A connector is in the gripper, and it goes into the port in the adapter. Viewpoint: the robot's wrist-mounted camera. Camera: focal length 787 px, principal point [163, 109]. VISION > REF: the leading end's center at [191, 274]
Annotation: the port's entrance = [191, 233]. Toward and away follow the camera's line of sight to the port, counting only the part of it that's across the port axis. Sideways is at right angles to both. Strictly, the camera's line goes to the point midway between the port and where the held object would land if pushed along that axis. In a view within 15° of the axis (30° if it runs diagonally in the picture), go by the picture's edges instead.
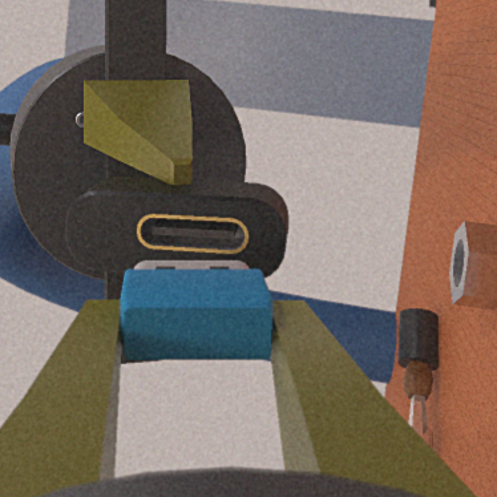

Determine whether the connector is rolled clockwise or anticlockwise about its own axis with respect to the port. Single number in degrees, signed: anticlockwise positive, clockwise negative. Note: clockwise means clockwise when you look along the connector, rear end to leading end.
0.5
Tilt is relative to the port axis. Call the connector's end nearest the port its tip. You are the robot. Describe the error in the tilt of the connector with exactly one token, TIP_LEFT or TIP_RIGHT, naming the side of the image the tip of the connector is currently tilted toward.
TIP_LEFT
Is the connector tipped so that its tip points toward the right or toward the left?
Its tip points toward the left.
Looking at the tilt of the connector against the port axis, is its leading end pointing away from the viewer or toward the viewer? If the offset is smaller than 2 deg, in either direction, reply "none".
away
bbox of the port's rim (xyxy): [140, 217, 244, 250]
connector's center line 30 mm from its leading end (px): [197, 329]
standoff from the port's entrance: 22.9 mm
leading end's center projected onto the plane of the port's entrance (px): [206, 245]
